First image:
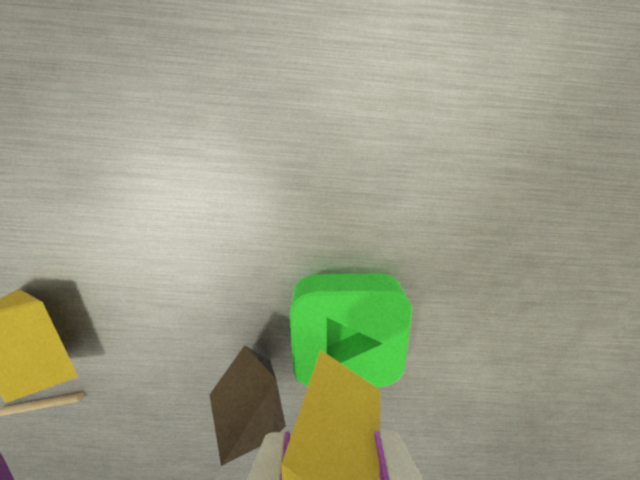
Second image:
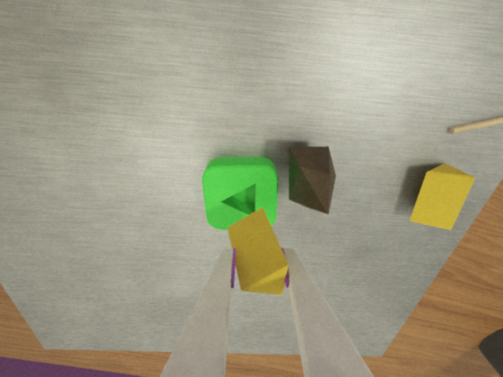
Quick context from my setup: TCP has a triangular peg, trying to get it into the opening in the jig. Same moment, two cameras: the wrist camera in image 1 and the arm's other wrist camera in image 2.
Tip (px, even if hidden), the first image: (340, 381)
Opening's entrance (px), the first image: (345, 344)
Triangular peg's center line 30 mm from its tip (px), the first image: (325, 453)
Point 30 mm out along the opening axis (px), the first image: (353, 400)
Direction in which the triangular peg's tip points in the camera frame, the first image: [0.21, -0.24, 0.95]
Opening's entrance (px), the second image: (243, 201)
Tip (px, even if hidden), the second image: (250, 223)
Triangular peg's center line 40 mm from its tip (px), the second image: (267, 274)
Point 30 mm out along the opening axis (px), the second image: (243, 226)
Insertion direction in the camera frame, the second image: [-0.02, -0.48, 0.88]
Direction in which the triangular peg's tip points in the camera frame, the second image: [-0.24, -0.57, 0.79]
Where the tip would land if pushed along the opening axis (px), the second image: (249, 204)
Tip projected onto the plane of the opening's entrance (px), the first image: (336, 340)
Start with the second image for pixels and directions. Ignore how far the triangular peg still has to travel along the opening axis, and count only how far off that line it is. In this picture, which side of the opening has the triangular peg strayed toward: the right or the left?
It has strayed toward the right.
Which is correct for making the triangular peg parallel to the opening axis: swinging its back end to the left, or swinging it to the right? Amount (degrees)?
Left, 13 degrees
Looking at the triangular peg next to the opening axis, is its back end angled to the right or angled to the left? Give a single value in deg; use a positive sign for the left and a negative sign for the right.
-13
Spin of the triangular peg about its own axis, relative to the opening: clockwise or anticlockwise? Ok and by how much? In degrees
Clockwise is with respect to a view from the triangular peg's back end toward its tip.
Clockwise, 1 degree
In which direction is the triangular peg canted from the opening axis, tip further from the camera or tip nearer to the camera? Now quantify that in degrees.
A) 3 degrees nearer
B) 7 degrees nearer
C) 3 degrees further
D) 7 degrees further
B
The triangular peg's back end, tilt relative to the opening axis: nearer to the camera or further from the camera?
Further
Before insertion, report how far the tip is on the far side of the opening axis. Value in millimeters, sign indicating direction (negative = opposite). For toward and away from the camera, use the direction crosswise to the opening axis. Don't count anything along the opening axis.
+2.4
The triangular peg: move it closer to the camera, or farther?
Closer
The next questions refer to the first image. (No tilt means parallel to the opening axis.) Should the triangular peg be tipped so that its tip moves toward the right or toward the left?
Its tip should move toward the left.
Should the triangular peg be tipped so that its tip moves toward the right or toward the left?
Its tip should move toward the left.
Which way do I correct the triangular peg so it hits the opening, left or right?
right
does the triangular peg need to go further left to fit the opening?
no
